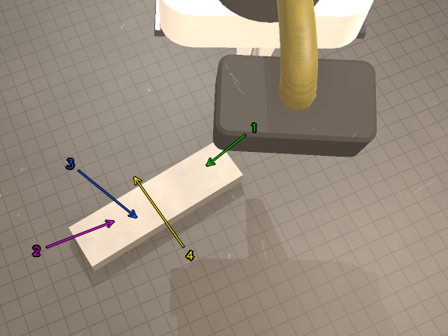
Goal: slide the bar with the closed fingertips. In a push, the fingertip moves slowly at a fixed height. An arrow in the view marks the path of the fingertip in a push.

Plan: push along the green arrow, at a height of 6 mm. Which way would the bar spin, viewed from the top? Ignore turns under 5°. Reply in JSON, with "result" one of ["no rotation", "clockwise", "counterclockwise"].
{"result": "no rotation"}

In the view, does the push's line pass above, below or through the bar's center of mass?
Through it

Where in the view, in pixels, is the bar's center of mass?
(157, 203)

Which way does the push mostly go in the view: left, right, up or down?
left
